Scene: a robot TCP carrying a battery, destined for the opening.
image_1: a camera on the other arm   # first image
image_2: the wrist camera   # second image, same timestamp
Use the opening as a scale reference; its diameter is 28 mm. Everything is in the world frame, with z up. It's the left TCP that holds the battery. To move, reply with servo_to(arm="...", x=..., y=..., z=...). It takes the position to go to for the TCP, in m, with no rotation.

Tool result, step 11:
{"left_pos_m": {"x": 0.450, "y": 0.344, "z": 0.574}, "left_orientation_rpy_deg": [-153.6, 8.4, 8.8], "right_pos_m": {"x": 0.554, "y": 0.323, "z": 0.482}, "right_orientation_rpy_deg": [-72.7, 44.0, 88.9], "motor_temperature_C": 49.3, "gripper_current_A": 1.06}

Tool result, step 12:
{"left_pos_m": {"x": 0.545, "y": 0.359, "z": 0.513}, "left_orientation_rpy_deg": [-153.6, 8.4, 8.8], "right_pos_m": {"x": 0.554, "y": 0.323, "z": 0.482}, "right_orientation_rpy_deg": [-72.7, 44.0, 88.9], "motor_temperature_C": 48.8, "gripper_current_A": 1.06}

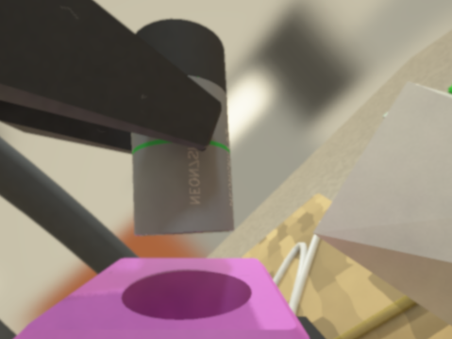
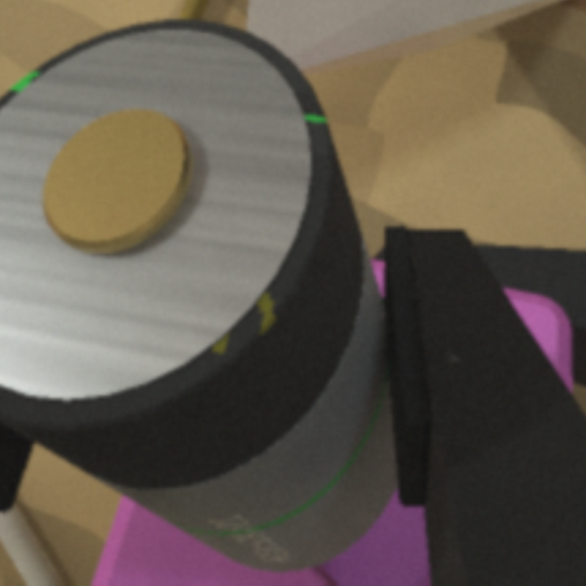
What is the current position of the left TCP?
{"x": 0.545, "y": 0.359, "z": 0.513}

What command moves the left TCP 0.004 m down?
servo_to(arm="left", x=0.545, y=0.359, z=0.509)
